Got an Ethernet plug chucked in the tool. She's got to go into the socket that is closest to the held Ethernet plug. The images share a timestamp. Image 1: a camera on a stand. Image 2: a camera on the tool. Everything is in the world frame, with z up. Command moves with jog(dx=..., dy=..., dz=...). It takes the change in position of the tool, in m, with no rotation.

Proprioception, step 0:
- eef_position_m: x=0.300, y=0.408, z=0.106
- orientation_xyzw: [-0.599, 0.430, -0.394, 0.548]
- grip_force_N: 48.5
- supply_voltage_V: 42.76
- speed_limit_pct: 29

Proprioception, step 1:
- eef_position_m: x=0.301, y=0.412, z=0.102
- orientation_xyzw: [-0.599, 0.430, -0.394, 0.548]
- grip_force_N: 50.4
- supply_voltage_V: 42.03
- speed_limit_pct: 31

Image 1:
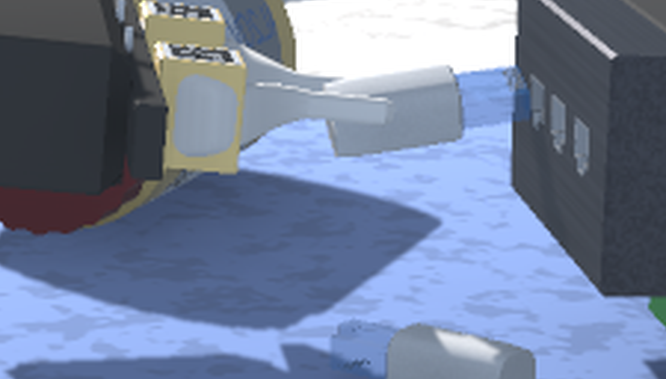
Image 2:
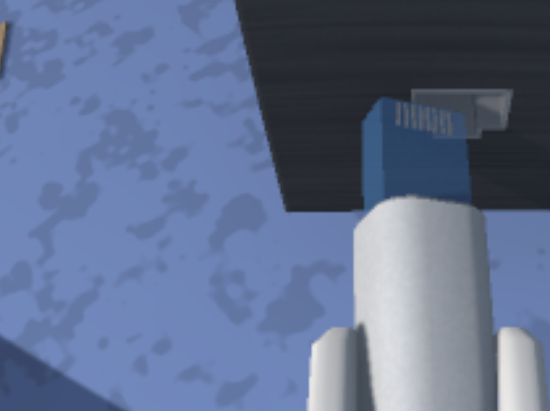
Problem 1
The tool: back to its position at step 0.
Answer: jog(dx=-0.001, dy=-0.004, dz=0.004)
